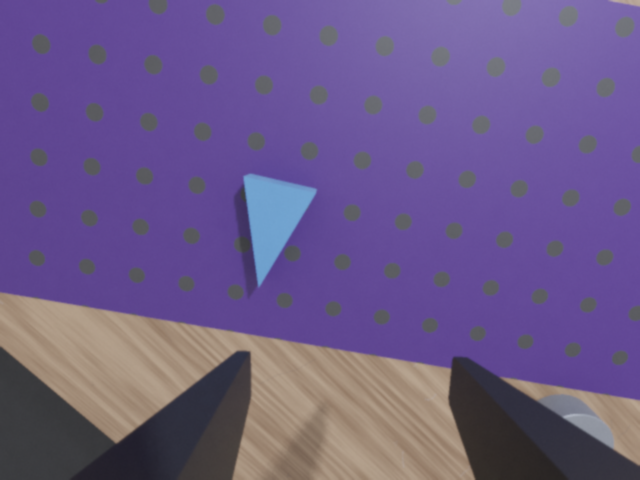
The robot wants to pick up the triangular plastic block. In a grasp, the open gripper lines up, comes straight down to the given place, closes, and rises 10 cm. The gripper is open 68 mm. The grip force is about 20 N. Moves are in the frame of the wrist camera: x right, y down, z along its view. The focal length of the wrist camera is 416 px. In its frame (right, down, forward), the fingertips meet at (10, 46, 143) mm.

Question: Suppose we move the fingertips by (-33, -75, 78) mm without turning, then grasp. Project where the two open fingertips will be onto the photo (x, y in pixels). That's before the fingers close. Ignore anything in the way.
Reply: (213, 185) and (341, 188)

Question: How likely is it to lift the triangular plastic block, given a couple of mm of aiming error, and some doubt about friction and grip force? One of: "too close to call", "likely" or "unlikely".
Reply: likely
